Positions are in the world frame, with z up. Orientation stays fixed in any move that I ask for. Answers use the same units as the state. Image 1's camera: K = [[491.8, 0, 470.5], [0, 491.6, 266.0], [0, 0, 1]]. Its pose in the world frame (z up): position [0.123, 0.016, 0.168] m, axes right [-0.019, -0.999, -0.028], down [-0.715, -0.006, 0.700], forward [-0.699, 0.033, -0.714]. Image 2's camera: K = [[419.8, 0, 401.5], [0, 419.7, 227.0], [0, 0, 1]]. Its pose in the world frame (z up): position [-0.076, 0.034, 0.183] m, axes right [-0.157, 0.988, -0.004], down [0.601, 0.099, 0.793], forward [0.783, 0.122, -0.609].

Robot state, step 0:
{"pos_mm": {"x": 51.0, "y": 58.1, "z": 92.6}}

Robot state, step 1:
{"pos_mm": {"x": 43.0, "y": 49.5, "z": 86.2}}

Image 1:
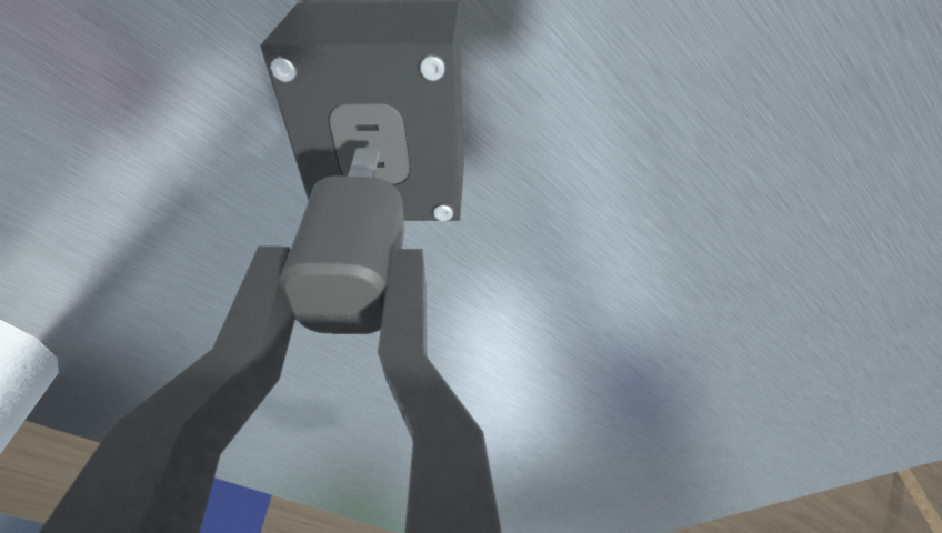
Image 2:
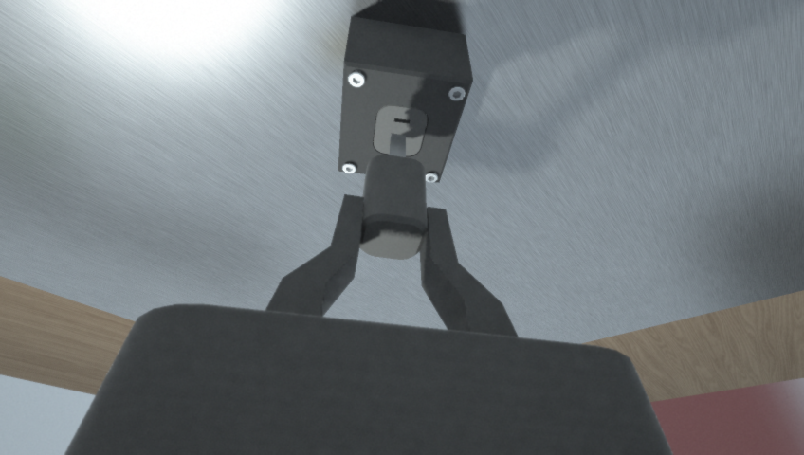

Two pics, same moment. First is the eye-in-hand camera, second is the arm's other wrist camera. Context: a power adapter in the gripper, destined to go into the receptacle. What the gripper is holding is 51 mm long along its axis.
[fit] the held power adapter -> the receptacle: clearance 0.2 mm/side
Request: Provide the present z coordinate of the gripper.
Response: 86.2 mm

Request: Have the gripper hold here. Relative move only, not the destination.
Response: {"x": 0.0, "y": 0.0, "z": 0.0}

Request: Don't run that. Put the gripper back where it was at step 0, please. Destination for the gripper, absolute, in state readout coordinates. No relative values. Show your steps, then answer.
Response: Now at {"x": 43.0, "y": 49.5, "z": 86.2}
Move by {"x": 8.0, "y": 8.6, "z": 6.4}
x: 43.0 + 8.0 = 51.0
y: 49.5 + 8.6 = 58.1
z: 86.2 + 6.4 = 92.6
Final answer: {"x": 51.0, "y": 58.1, "z": 92.6}

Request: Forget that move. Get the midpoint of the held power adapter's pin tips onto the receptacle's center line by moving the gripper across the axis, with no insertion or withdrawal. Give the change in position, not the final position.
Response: {"x": 0.7, "y": 1.9, "z": 0.0}
